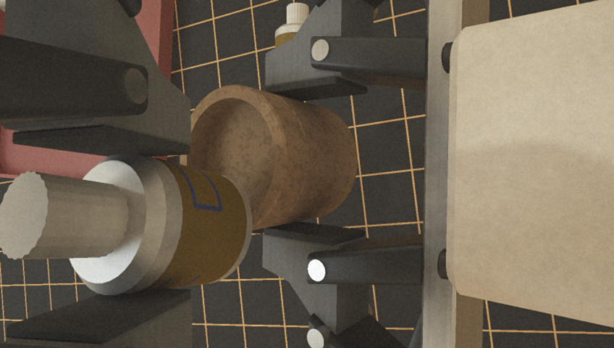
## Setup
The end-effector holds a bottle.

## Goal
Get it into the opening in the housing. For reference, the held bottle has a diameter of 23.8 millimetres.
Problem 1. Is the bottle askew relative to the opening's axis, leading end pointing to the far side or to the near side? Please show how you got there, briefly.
If it were straight, the bottle would be seen about 48° from end-on
It's seen about 40° from end-on
Its tail end leans 48 - 40 = 8° to the near side, so its leading end points to the far side
Answer: far side

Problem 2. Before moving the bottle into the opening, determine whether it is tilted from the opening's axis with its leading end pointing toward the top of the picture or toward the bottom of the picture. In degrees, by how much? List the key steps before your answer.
Leading end at [213, 227]
30 mm back along its center line: [86, 218]
If it were straight, that would be at [71, 251]
The difference has a component of 32.1 px toward the top of the picture
At about 6.4 px/mm, that's 32.1 / 6.4 = 5.0 mm
Its tail end leans asin(5.0 / 30) = 10° that way, so its leading end points toward the bottom of the picture
Answer: 10 degrees down

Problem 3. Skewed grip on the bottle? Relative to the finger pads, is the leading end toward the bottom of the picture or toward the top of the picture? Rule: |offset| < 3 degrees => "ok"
down
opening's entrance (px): [226, 159]
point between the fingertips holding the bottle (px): [155, 221]
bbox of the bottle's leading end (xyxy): [180, 184, 250, 272]
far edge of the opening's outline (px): [186, 164]
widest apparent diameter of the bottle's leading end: 89 px
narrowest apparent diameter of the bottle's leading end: 68 px
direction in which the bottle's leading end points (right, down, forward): [0.45, 0.18, 0.87]
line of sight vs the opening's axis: 45 degrees
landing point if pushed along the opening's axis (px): [226, 225]
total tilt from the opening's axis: 12 degrees
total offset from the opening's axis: 15.5 mm
